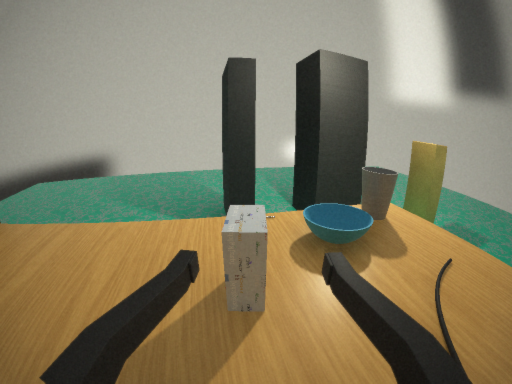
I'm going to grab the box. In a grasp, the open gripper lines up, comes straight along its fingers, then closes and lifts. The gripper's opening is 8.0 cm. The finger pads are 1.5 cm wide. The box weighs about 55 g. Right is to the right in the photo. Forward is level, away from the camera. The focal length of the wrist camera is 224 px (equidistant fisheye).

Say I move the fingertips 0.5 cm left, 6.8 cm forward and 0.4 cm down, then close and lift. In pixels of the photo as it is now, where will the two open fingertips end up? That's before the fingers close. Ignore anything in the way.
(210, 223) and (297, 224)

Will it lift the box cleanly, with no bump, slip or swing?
Yes.

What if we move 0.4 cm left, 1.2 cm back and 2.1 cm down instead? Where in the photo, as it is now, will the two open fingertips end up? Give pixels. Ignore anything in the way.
(192, 296) and (316, 299)

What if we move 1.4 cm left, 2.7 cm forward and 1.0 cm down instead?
(189, 251) and (293, 254)

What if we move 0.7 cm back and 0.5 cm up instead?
(194, 260) and (327, 262)

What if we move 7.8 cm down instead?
(211, 334) and (307, 336)
